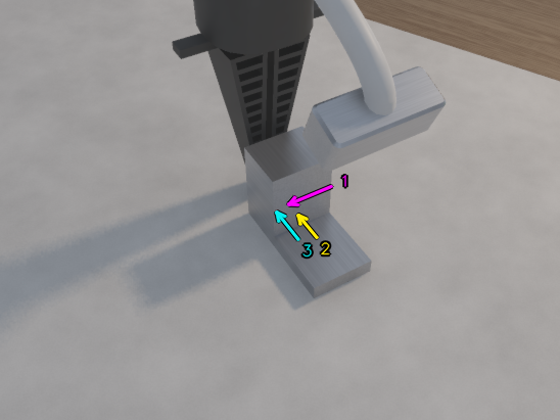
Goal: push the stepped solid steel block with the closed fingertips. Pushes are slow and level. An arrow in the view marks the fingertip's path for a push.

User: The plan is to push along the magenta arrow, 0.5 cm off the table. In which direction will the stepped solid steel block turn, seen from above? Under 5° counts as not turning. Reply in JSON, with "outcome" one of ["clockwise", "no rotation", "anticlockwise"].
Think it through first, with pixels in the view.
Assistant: The push goes from [331, 186] to [289, 204].
In the view, it goes mostly left.
The center of mass is at [294, 199]. Projected to the push's height, it's at [294, 219].
The push's line passes above the center of mass.
Pushing left, above the center of mass, turns it counterclockwise.
Answer: {"outcome": "anticlockwise"}
